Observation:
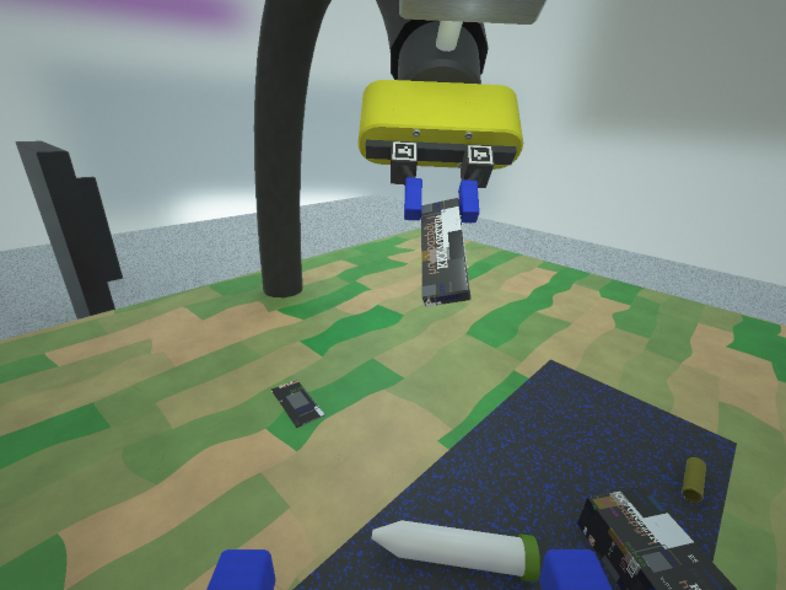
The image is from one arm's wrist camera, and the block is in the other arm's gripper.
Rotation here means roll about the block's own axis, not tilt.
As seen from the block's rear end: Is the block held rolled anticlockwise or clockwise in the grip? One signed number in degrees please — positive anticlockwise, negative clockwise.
-18
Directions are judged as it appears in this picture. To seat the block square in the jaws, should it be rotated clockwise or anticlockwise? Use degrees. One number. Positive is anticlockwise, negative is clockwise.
-18
